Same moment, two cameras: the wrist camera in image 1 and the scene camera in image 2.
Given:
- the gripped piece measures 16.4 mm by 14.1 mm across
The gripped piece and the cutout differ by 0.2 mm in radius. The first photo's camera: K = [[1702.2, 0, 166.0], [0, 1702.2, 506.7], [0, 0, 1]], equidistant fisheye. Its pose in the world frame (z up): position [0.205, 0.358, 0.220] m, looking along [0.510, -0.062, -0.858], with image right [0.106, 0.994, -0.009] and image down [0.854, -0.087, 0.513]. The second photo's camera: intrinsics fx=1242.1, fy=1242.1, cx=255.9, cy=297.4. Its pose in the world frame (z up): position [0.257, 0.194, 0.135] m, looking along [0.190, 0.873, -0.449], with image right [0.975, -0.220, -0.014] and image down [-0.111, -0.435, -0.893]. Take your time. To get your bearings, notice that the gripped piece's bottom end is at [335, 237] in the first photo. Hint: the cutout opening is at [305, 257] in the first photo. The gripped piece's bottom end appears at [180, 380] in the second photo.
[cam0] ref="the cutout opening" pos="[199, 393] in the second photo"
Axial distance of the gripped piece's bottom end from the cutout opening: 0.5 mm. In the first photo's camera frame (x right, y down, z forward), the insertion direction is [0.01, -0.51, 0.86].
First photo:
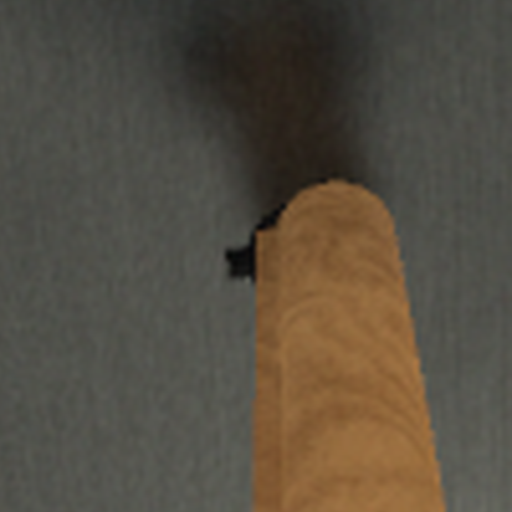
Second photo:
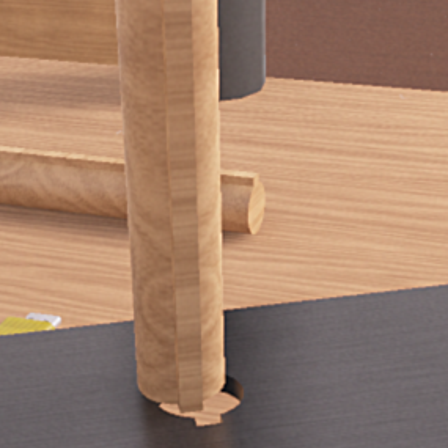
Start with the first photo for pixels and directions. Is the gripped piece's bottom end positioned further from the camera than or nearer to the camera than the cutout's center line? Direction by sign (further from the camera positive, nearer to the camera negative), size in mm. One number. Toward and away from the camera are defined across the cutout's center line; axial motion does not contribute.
-2.0
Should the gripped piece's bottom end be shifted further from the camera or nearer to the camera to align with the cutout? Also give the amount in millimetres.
Further, 2.0 mm
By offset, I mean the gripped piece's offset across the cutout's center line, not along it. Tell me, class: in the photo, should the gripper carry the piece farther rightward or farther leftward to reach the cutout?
It should carry it farther leftward.
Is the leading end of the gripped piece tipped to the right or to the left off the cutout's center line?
Right
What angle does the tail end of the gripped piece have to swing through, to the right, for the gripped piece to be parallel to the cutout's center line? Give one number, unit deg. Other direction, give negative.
2.4
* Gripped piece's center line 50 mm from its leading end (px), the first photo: [356, 441]
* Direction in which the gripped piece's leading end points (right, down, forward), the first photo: [0.05, -0.52, 0.85]
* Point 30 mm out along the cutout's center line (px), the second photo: [192, 222]
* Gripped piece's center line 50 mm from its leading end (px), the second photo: [169, 89]
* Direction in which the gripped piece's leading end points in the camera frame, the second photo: [0.00, 0.87, 0.49]
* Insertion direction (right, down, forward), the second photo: [0.01, 0.89, 0.45]
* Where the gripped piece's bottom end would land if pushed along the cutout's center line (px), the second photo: [181, 383]
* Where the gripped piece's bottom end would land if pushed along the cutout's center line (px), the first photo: [335, 236]
